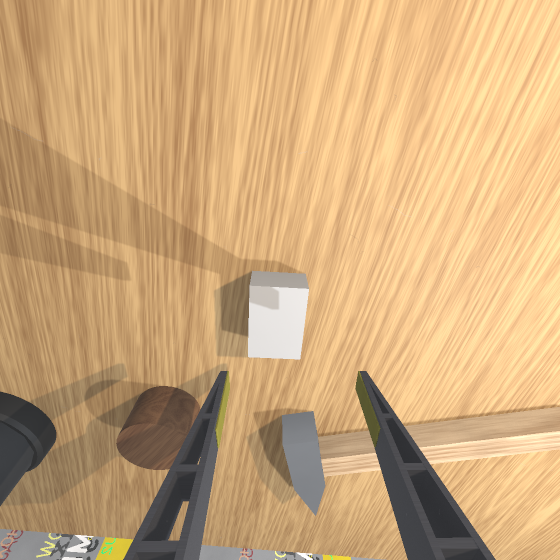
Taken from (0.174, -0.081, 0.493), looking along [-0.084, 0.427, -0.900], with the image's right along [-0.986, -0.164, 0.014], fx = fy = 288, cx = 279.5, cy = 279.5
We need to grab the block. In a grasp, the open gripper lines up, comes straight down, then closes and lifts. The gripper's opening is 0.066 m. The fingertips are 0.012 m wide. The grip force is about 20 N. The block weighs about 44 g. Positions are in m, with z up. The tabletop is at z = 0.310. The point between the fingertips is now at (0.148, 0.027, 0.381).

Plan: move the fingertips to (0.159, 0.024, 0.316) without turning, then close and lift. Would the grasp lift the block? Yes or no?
Yes
